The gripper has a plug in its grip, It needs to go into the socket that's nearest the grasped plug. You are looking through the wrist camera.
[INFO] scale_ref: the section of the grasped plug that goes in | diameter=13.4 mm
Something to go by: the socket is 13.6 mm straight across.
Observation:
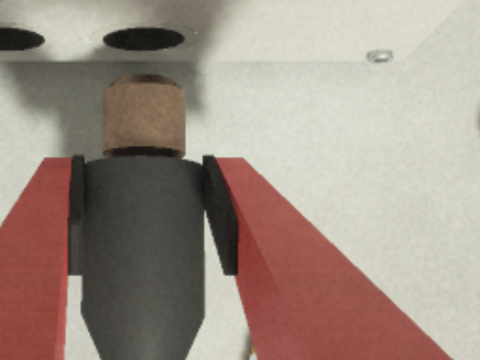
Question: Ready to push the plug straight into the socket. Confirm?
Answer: Yes. It's lined up and straight, so push it straight in.
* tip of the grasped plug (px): (144, 80)
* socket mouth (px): (143, 39)
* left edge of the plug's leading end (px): (115, 80)
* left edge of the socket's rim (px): (102, 40)
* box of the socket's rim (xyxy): [102, 27, 185, 50]
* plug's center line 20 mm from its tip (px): (143, 204)
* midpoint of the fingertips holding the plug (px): (142, 177)
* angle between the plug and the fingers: 63°
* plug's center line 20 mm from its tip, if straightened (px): (146, 204)
